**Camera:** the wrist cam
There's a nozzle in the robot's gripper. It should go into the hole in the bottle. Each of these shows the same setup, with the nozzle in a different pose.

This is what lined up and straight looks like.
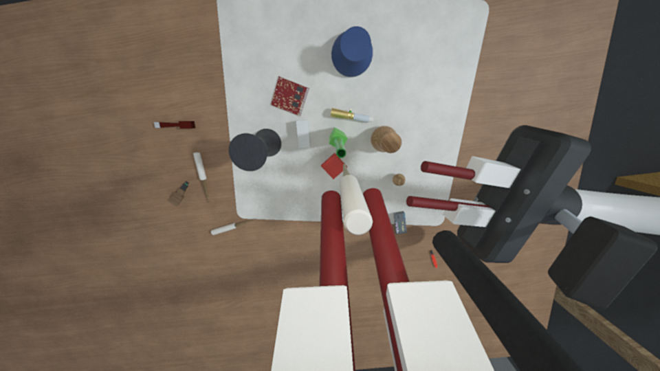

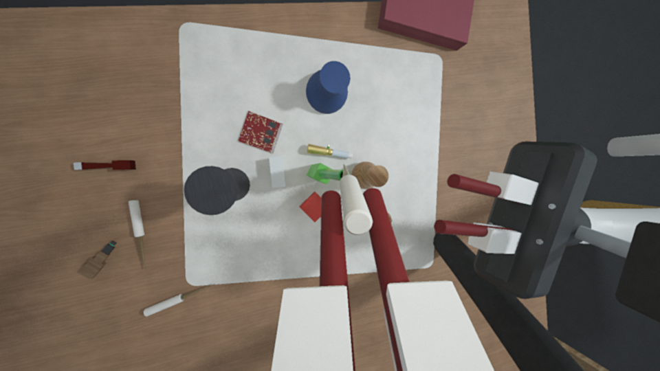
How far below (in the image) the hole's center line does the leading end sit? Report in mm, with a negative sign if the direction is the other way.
-9.6
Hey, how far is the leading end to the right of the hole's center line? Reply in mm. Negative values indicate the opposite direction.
-1.6
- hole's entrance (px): (344,175)
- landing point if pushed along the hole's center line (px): (342,164)

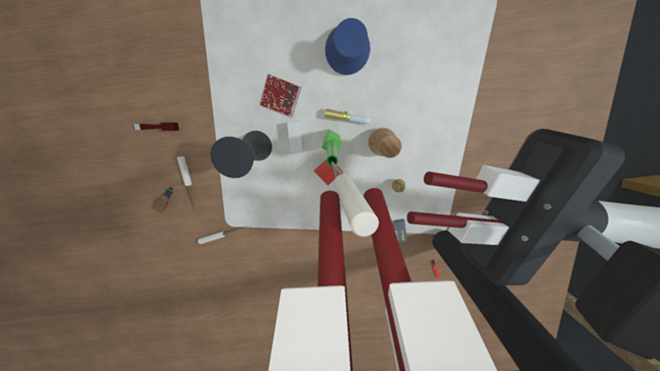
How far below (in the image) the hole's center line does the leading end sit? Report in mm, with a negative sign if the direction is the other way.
-3.4
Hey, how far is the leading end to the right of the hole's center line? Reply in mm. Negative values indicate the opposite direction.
0.0
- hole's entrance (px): (332,160)
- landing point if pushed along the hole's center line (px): (332,157)

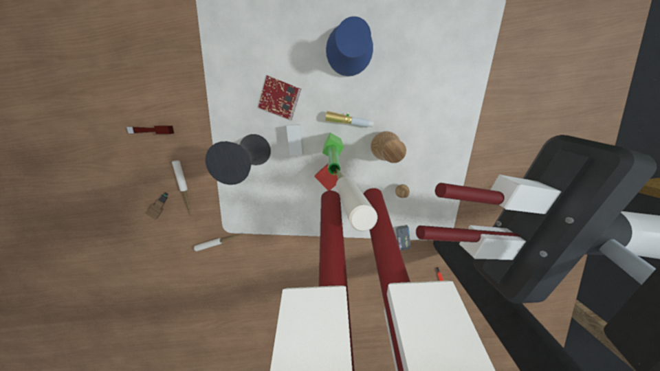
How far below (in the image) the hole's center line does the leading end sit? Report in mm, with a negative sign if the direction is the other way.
-0.9
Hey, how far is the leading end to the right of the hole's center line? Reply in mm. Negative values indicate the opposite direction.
2.0
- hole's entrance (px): (334,169)
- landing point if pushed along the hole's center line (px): (336,168)

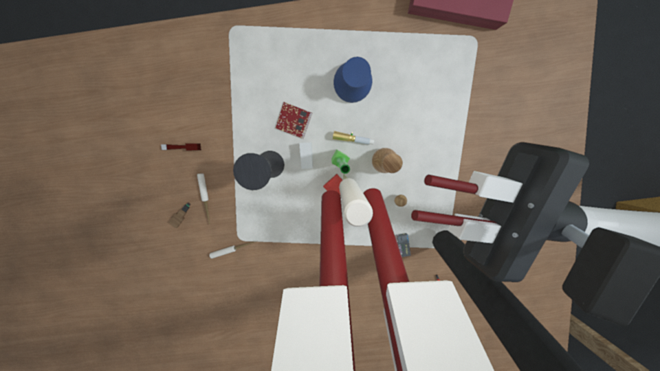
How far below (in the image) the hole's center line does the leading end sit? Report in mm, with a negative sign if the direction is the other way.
-2.1
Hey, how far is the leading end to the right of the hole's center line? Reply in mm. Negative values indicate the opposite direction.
-4.9
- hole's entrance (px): (345,169)
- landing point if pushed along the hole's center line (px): (340,167)

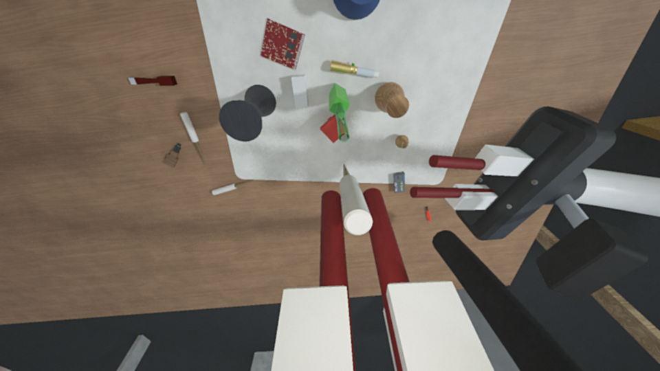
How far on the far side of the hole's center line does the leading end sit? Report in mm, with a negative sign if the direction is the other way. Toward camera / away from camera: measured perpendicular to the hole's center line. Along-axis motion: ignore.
6.2
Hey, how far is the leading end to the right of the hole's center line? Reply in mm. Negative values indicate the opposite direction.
-3.4
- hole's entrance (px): (344,137)
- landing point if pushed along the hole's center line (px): (341,143)

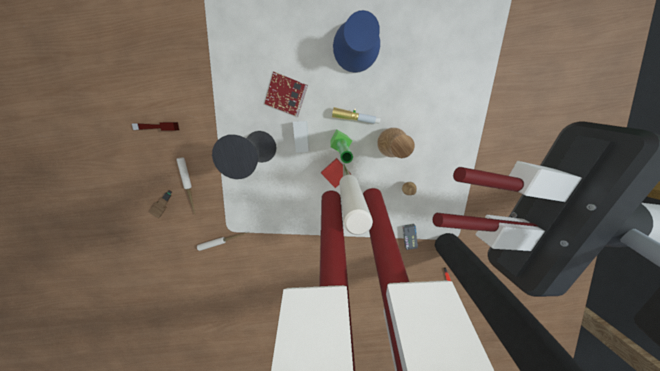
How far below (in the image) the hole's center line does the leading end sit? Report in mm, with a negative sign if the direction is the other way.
6.1
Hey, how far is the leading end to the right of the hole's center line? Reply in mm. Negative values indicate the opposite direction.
-2.5
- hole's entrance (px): (346,157)
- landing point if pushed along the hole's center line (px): (343,164)

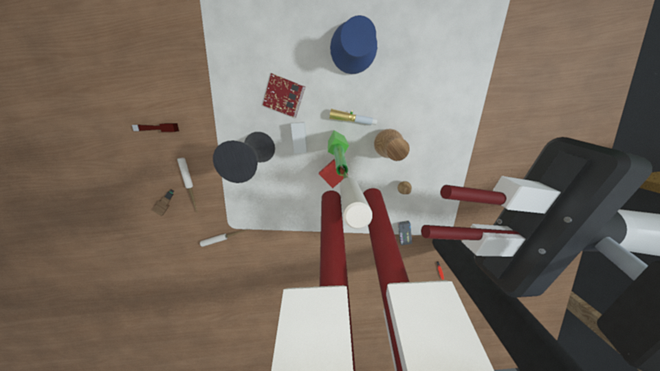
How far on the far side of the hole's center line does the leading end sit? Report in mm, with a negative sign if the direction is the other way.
-0.8
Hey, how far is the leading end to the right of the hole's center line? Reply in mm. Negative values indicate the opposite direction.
1.5
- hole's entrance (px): (342,170)
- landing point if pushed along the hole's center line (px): (343,168)
